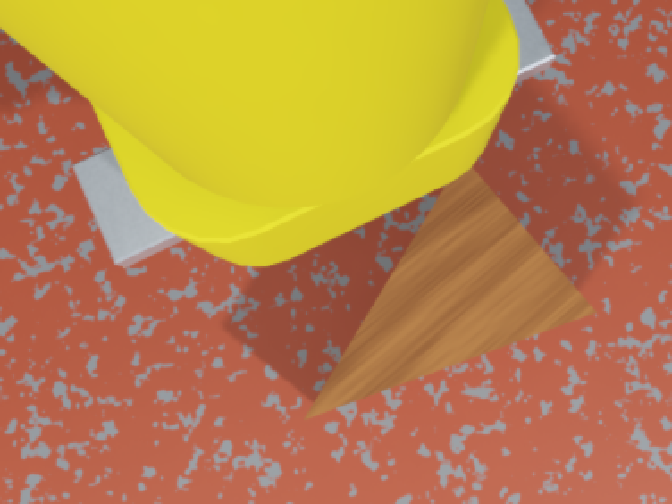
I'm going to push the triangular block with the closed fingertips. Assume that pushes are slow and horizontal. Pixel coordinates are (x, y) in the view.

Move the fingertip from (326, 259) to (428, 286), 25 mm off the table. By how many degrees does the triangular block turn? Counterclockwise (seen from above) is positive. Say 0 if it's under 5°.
0
